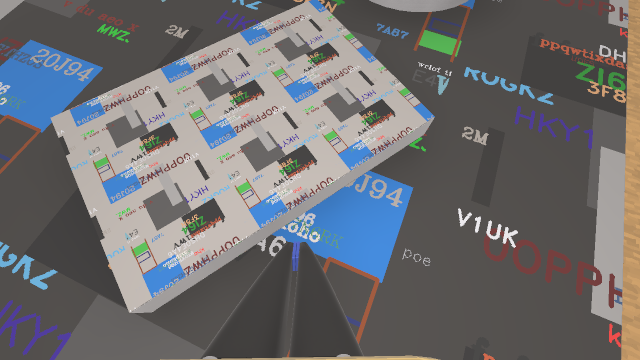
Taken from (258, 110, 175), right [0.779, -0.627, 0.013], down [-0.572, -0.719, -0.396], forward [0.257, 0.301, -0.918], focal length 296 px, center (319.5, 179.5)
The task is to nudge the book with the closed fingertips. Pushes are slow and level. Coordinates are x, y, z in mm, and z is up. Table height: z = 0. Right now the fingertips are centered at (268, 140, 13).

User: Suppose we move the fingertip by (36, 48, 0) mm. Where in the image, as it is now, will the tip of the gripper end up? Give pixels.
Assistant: (297, 150)

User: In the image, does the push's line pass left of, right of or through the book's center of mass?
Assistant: Right of it

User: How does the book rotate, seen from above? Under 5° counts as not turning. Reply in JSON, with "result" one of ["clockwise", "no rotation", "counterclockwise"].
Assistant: {"result": "counterclockwise"}
